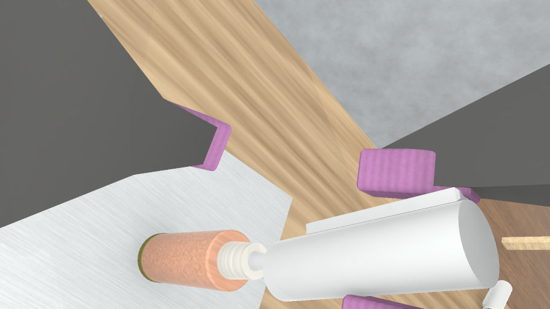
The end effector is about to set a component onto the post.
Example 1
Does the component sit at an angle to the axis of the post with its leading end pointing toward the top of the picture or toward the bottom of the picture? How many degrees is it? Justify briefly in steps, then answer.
Leading end at (284, 270)
30 mm back along its center line: (393, 254)
If it were straight, that would be at (394, 277)
The difference has a component of 22.5 px toward the top of the picture
At about 5.55 px/mm, that's 22.5 / 5.55 = 4.1 mm
Its tail end leans asin(4.1 / 30) = 8° that way, so its leading end points toward the bottom of the picture
Answer: down, 8°
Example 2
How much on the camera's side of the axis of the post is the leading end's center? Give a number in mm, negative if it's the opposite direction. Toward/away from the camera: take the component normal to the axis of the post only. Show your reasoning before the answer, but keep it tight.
Leading end at (284, 270), post at (273, 261)
Gap along the axis ≈ 7.7 mm
Pushed straight on, it lands at (263, 269)
Its miss has a component of 9.7 px nearer to the camera
Scale that way ≈ 2.92 px/mm
Offset = 9.7 / 2.92 = 3.3 mm
Answer: 3.3
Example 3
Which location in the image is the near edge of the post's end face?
(268, 261)
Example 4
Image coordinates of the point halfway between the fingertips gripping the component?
(359, 242)
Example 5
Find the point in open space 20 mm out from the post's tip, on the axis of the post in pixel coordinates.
(332, 263)
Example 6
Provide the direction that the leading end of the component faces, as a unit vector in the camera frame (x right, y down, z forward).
[-0.67, 0.30, 0.68]
